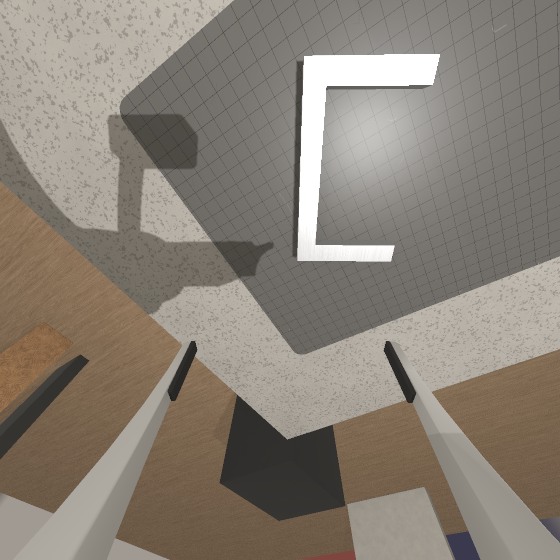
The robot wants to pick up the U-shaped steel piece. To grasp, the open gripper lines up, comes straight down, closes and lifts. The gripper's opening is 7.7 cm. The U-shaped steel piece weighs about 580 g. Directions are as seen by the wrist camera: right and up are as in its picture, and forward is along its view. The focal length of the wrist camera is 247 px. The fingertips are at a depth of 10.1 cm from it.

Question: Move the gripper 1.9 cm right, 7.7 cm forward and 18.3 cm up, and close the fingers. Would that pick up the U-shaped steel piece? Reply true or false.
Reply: false

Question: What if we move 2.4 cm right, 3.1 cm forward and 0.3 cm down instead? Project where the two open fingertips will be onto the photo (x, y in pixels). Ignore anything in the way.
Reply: (261, 336) and (405, 336)

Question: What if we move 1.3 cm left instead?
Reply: (166, 345) and (353, 345)
